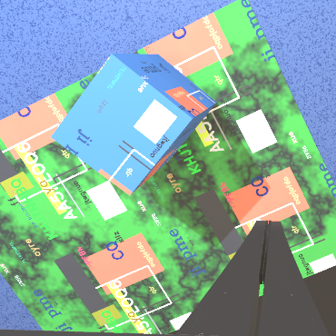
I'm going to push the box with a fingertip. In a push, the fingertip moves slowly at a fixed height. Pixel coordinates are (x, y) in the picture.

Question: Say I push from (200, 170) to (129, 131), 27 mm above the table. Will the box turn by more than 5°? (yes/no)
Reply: yes
